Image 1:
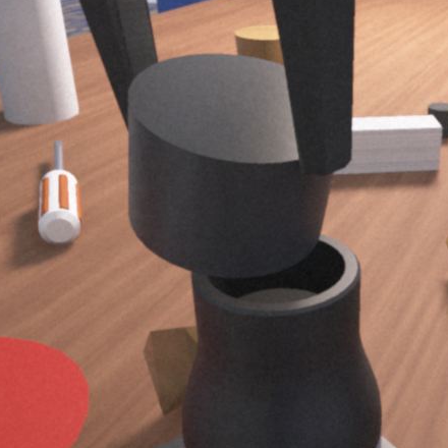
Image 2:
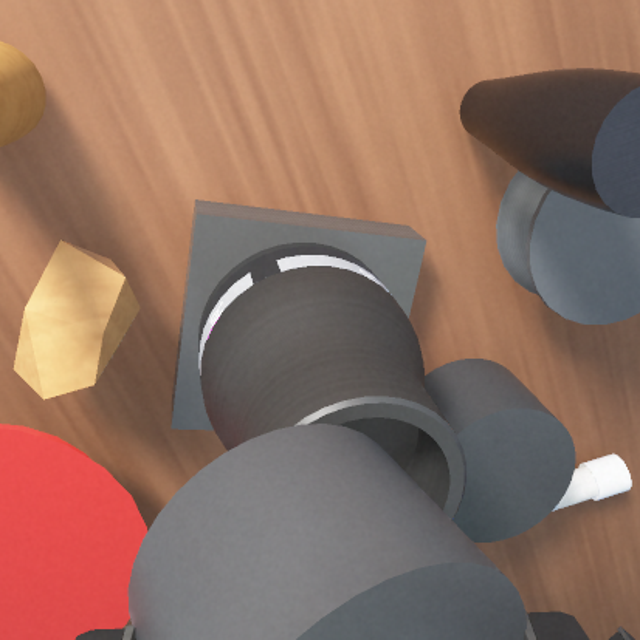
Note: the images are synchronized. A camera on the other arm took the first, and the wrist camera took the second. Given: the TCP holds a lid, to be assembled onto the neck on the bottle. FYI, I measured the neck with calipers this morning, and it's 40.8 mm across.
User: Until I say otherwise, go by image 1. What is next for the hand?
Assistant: Swing the lid's back end 8.8° to the left and 12.5° further from the camera, pivoting on its leading end. Move the lid 11.0 mm to the right and 12.3 mm nearer to the camera. Then slide it straight on.
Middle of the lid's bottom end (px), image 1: (227, 213)
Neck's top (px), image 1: (276, 265)
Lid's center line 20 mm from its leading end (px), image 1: (235, 145)
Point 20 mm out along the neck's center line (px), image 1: (273, 189)
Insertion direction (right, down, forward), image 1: [-0.01, 0.88, 0.47]
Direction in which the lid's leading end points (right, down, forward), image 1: [-0.19, 0.76, 0.62]
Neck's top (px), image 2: (362, 498)
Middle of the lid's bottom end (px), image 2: (277, 552)
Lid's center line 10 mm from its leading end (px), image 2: (304, 597)
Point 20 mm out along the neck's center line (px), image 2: (396, 585)
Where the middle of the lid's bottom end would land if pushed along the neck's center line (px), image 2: (270, 515)
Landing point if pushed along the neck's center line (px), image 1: (230, 244)
